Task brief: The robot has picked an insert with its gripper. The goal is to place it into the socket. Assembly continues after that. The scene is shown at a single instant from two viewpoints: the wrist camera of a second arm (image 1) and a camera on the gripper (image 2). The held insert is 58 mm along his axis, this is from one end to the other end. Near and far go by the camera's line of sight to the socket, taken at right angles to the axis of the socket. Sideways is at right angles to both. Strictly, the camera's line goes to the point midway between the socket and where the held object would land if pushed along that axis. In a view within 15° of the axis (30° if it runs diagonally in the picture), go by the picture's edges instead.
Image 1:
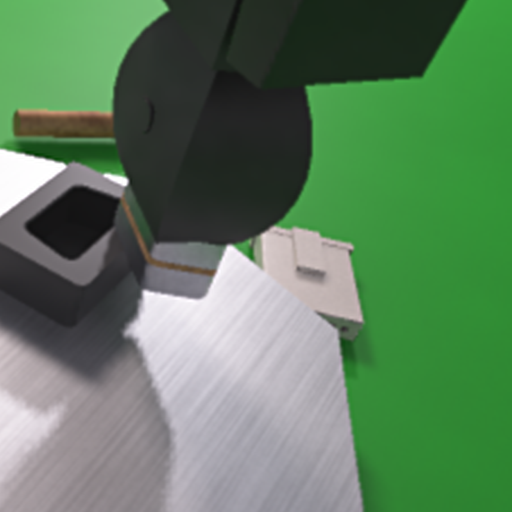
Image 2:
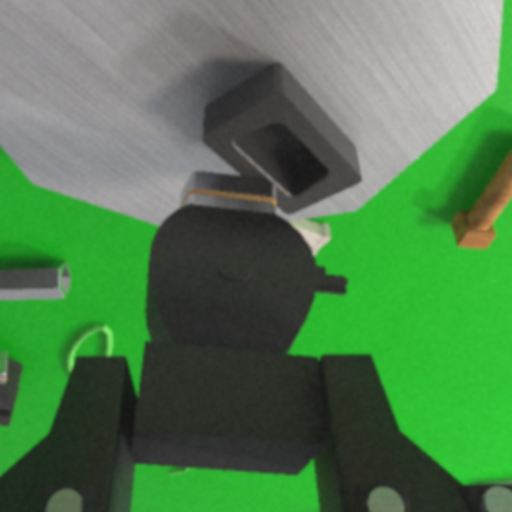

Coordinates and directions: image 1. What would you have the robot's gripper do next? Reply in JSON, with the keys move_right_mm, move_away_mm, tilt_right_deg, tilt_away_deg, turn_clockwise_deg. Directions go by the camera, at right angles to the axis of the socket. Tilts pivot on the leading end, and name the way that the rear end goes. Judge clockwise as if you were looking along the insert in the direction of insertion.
{"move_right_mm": -14.4, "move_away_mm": 4.8, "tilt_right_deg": 0, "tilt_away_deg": 0, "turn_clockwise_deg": 42}
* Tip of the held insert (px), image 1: [155, 256]
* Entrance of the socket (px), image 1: [77, 218]
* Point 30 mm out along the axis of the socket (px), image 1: [119, 70]
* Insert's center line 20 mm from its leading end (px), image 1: [189, 160]
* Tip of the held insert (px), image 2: [229, 189]
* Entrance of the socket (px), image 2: [284, 160]
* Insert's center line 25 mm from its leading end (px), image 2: [227, 282]
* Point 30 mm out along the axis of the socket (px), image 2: [291, 279]
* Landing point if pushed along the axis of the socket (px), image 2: [229, 188]
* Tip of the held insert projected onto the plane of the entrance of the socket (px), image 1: [155, 257]
